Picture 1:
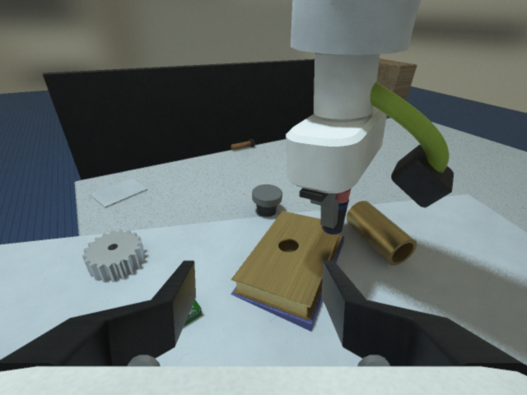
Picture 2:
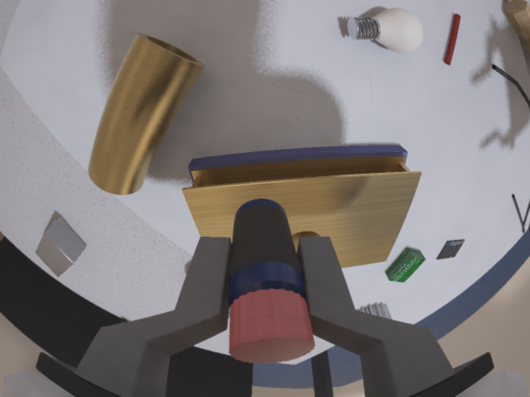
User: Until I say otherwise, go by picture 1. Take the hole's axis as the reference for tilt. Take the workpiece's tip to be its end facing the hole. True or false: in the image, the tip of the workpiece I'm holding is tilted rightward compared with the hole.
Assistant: False
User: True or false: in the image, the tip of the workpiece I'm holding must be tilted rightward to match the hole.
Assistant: True
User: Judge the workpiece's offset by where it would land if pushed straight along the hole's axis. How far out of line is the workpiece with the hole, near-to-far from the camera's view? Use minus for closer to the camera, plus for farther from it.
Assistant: +8.2 mm
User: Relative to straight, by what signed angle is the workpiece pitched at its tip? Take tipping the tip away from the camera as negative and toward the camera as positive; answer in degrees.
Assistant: -6.1°
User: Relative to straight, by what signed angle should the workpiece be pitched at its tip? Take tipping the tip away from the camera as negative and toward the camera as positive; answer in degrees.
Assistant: +6.1°
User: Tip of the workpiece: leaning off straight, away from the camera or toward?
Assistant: Away
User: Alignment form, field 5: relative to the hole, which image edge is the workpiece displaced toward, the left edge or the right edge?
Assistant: Right edge
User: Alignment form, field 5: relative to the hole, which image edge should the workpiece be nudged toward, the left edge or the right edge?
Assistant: Left edge
